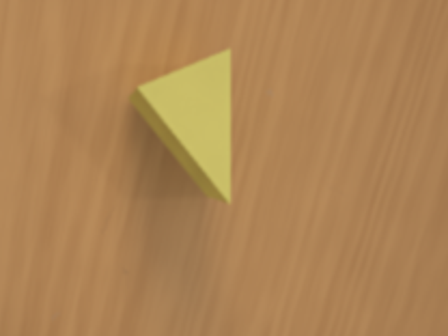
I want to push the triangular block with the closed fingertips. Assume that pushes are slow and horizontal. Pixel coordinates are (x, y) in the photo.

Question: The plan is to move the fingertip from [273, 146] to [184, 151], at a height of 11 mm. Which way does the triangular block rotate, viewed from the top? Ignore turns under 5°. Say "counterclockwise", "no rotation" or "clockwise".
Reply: clockwise
